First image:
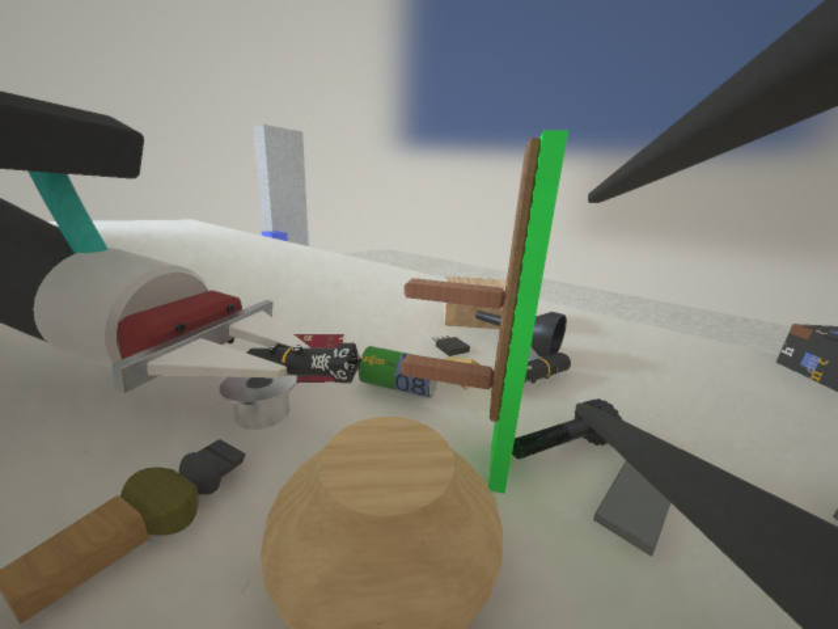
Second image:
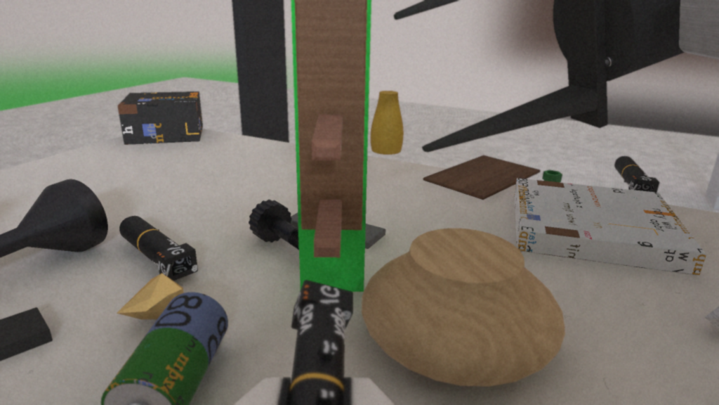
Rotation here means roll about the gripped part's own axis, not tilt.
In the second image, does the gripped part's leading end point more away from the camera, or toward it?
Away
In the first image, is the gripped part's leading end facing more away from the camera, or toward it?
Toward
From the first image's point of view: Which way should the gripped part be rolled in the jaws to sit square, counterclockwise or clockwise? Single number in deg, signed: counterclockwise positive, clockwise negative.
-18
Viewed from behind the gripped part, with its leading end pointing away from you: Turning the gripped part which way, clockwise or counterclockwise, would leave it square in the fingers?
Counterclockwise
